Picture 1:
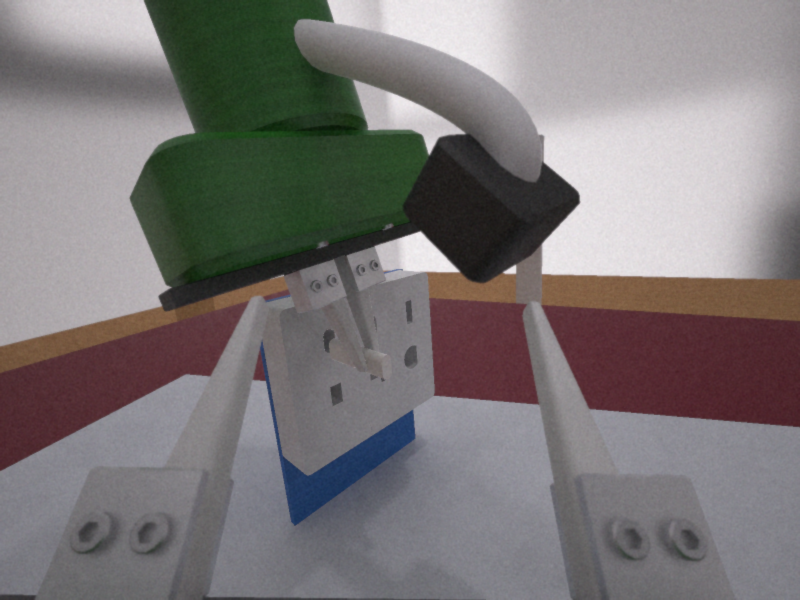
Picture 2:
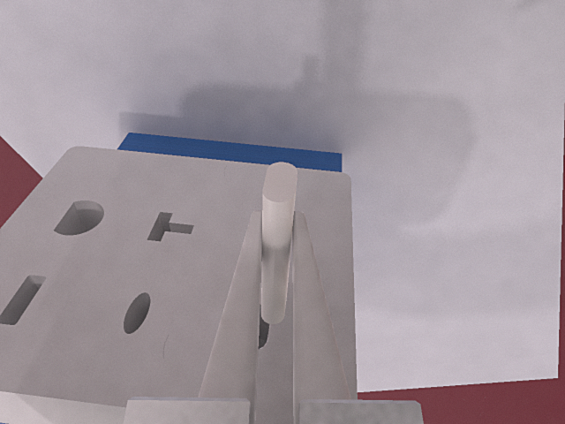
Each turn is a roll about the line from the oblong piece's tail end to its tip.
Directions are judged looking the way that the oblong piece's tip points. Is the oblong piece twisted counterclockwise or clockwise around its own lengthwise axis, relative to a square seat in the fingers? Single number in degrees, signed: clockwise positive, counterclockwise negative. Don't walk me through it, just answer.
6
